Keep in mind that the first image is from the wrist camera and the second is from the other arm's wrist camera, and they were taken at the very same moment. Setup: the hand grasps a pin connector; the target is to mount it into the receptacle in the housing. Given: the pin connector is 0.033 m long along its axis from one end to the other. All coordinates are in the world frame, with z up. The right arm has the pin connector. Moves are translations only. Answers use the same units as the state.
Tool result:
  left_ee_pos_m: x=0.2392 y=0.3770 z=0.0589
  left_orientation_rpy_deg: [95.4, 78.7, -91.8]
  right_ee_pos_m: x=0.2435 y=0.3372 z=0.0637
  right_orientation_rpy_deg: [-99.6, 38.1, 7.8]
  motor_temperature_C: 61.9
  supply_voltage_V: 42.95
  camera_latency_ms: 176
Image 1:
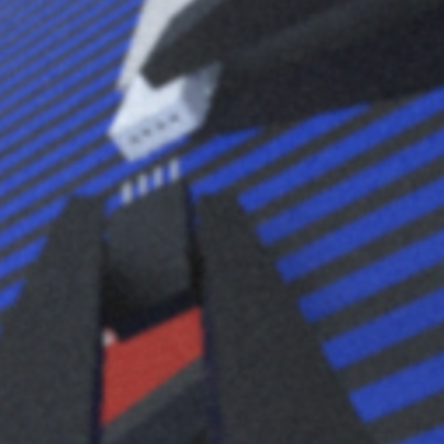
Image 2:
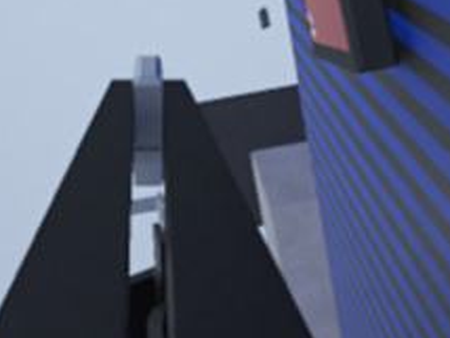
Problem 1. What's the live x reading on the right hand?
0.2435 m
